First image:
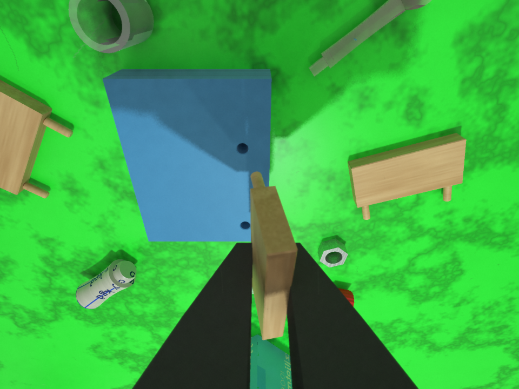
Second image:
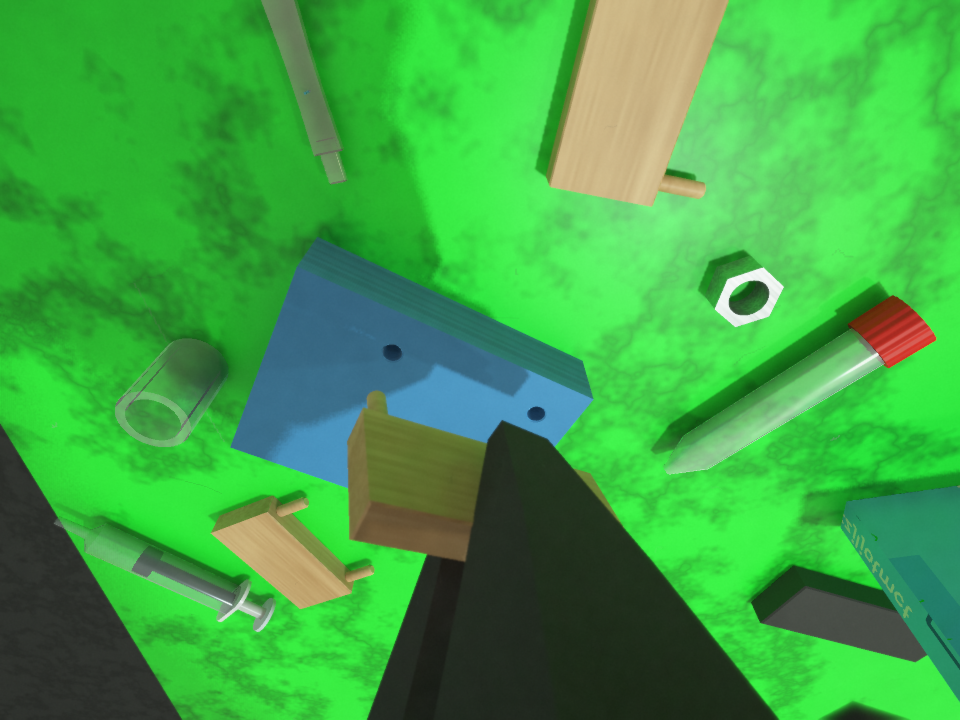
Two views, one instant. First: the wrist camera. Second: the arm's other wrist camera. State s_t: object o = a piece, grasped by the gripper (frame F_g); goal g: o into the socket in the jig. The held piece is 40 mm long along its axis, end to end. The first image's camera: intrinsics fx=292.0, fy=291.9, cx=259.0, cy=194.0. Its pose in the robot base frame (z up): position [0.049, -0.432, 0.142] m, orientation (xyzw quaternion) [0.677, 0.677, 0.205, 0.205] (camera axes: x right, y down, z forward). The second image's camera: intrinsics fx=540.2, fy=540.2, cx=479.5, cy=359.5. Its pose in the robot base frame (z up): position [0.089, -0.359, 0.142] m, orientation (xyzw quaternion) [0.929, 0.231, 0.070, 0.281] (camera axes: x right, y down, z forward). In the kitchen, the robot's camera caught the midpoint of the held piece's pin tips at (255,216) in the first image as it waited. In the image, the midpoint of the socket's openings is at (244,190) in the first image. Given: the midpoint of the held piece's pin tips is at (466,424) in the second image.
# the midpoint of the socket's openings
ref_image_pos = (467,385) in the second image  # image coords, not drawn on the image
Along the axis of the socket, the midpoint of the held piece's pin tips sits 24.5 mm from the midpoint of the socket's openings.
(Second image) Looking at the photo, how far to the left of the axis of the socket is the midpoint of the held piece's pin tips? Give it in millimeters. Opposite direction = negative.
-0.2
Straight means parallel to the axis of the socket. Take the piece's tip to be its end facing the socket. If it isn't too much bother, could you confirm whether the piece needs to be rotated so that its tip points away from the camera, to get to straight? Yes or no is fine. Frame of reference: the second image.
No
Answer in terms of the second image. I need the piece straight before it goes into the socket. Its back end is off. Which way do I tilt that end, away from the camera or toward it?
Away from the camera.
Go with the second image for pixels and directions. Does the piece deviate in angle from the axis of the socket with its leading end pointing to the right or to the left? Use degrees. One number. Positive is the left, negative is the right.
13
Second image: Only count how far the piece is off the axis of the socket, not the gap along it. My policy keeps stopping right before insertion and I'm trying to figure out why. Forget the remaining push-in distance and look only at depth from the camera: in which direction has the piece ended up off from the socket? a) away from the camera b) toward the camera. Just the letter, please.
b
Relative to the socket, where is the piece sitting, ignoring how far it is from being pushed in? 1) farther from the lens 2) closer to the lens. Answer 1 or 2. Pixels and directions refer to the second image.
2
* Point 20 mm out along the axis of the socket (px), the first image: (242,215)
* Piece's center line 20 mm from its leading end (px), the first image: (264,255)
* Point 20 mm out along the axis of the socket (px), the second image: (465,432)
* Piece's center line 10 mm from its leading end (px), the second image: (475,450)
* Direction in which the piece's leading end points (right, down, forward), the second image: [-0.22, -0.46, 0.86]
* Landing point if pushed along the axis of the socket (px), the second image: (468,365)
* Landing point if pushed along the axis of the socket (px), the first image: (256,186)
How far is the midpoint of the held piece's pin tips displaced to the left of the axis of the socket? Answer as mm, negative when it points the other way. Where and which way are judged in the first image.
-5.8
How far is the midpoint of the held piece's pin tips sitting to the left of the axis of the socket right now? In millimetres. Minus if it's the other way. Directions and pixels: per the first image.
-5.8
